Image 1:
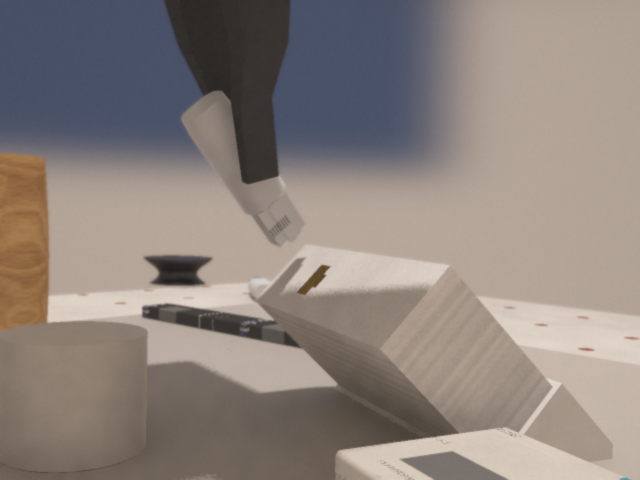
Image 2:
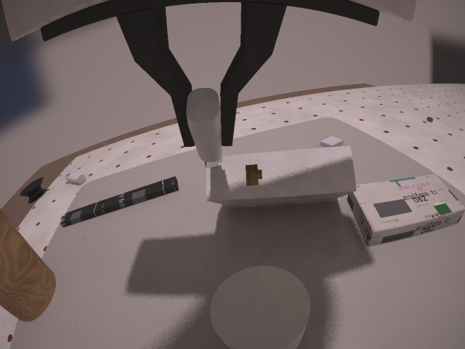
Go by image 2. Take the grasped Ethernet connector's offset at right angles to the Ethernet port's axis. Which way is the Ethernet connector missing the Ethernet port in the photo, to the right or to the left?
It's missing it to the left.

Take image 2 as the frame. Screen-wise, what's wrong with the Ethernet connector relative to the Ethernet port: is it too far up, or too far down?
It's too far up on the screen.

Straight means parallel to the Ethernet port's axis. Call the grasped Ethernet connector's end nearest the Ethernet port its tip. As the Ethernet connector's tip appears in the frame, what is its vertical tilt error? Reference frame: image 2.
Tip tilted down

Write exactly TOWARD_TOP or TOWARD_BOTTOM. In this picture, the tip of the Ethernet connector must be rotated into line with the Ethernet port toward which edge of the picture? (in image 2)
TOWARD_TOP

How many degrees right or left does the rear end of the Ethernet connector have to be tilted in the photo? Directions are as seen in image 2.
15° left.

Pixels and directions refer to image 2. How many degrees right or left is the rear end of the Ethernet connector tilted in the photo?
15° right.
